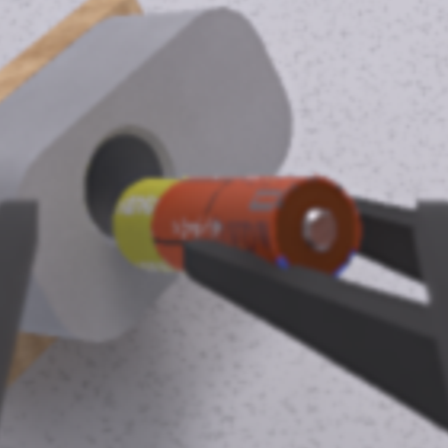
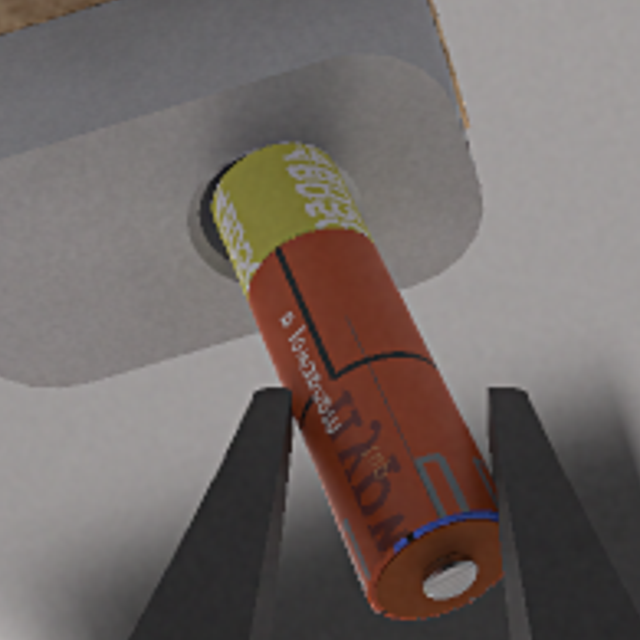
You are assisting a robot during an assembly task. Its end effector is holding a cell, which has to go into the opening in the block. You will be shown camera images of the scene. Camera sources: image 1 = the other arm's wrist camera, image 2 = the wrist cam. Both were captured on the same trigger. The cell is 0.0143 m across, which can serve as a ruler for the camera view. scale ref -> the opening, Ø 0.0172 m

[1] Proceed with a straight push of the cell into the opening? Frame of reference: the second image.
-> Not yet. Swing the cell's tail end 14° to the left and 7° nearer to the camera, pivoting on its tip. Move the cell 6.2 mm further from the camera. Then push it straight in.
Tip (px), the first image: (152, 224)
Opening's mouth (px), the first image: (130, 187)
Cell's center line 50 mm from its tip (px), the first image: (316, 229)
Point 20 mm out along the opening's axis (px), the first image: (215, 189)
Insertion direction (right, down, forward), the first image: [-0.70, 0.13, 0.71]
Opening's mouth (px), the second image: (276, 219)
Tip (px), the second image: (274, 191)
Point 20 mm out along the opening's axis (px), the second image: (286, 339)
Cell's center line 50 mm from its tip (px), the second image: (446, 570)
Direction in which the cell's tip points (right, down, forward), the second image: [-0.35, -0.58, 0.73]
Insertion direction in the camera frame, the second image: [-0.11, -0.52, 0.85]
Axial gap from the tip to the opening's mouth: 3.1 mm
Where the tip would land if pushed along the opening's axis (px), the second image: (273, 174)
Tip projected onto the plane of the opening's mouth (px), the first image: (139, 223)
